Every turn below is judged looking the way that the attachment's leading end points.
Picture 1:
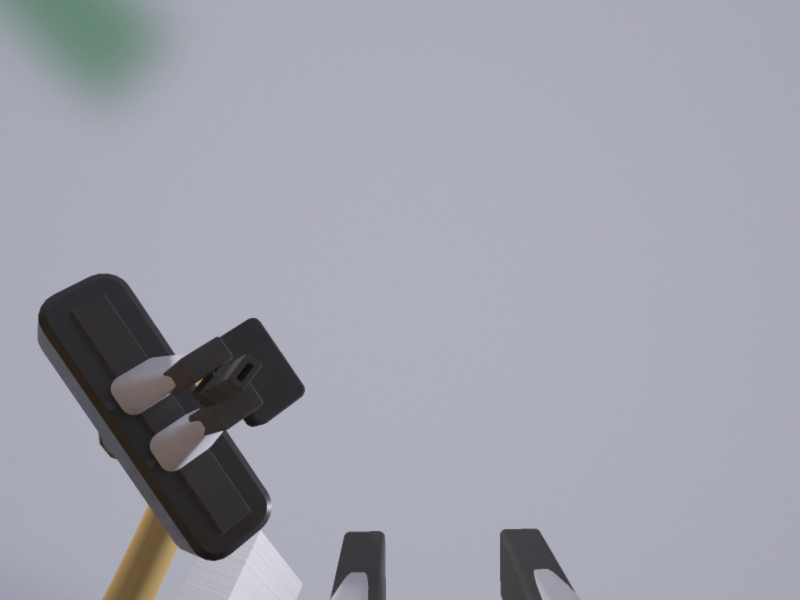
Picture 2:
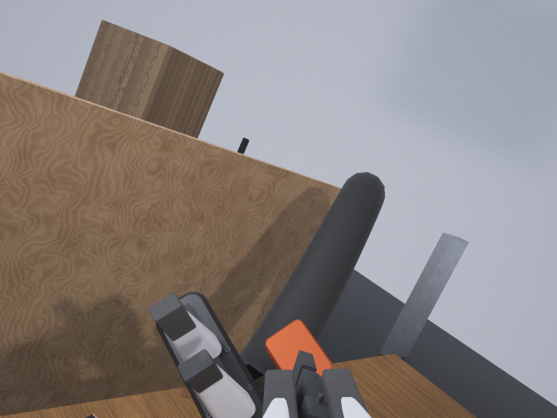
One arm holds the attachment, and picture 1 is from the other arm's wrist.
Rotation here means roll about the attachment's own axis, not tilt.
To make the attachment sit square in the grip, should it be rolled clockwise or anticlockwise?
anticlockwise
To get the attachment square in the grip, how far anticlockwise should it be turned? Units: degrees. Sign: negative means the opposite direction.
19
